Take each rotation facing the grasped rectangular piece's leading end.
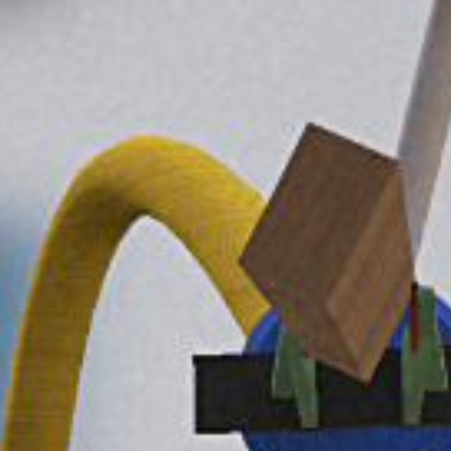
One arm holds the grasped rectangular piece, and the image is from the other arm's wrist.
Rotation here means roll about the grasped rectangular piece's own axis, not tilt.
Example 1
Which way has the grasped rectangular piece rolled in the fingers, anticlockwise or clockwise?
Clockwise
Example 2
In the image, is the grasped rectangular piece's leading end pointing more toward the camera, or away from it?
Toward
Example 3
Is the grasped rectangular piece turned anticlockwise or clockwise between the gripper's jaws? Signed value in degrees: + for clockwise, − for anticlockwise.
29
